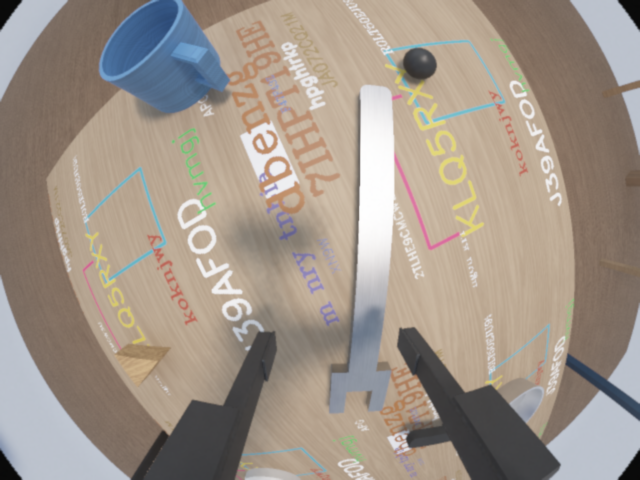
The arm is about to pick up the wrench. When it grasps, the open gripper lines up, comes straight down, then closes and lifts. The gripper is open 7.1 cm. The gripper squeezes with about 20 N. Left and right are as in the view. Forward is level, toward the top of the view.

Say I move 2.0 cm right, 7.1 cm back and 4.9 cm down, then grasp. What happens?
The fingers miss it, and close on air.

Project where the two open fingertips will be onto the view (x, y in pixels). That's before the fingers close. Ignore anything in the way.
(313, 379) and (392, 374)

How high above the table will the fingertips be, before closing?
1.7 cm

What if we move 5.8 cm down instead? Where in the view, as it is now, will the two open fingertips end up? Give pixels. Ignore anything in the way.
(287, 303) and (376, 301)

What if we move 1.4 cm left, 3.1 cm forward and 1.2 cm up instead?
(240, 298) and (385, 298)

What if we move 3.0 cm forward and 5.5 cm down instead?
(286, 268) and (379, 267)

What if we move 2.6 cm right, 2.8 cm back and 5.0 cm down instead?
(320, 338) and (405, 333)
